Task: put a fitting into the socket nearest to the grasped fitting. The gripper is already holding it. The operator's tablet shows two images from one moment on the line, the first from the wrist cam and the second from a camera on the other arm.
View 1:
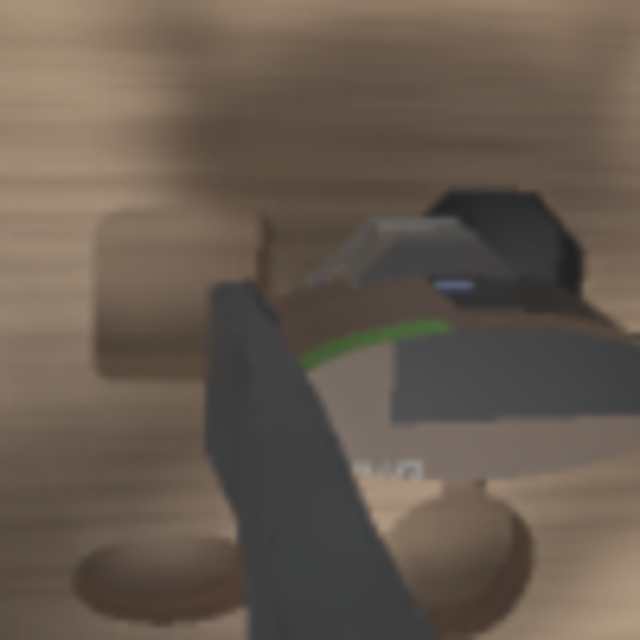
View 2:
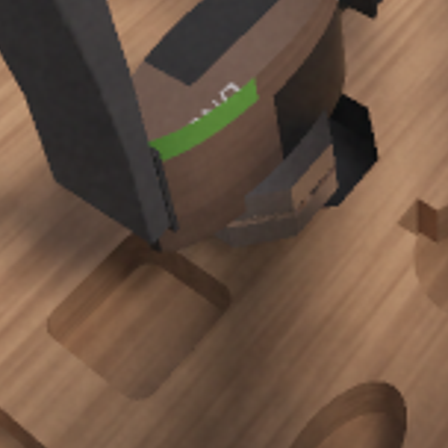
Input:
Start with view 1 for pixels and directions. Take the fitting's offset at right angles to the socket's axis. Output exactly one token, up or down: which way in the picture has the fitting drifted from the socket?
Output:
down
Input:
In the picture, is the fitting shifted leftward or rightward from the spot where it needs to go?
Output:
It's shifted leftward.
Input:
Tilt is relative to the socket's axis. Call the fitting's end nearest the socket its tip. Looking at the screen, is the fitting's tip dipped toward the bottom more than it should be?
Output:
Yes
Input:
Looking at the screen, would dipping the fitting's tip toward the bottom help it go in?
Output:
No
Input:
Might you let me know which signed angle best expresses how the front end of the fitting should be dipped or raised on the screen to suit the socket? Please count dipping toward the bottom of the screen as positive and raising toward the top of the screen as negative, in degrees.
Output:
-2°
